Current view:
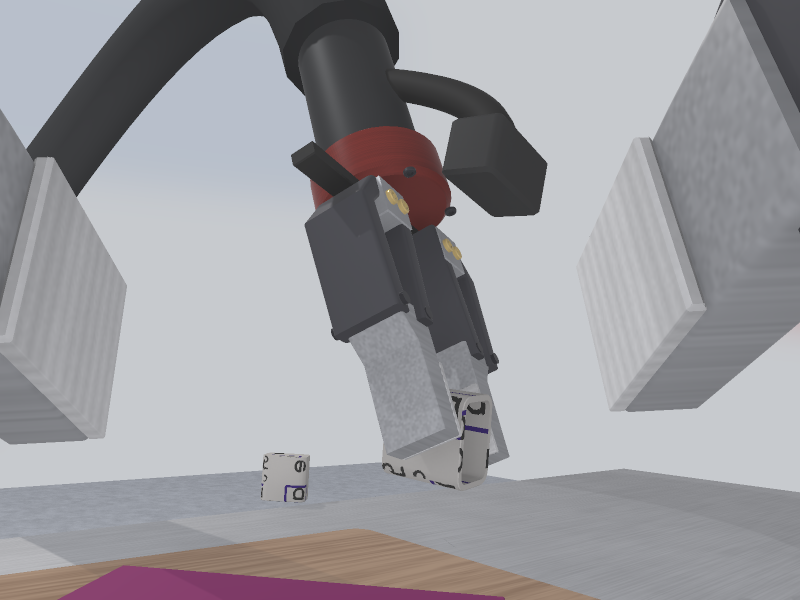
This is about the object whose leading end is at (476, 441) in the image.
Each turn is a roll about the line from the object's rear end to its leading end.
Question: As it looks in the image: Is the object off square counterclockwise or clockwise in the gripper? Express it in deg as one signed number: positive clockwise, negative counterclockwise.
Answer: -17

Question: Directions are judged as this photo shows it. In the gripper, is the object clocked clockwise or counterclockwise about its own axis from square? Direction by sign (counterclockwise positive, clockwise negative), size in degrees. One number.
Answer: +17

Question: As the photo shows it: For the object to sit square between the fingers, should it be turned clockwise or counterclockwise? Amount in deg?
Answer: Clockwise, 17°

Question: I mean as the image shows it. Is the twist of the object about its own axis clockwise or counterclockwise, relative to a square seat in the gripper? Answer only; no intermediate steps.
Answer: Counterclockwise
